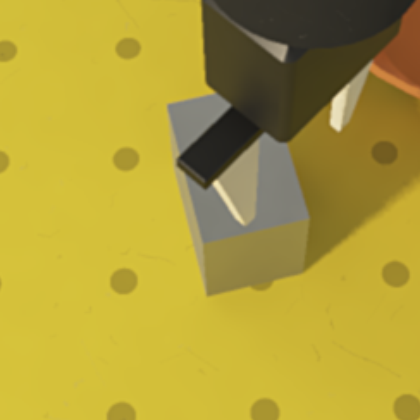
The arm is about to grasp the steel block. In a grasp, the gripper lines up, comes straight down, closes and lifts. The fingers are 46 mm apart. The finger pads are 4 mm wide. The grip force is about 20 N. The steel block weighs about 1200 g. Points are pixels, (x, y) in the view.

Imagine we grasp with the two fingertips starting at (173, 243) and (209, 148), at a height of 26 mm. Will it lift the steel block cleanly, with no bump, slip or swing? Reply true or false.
false
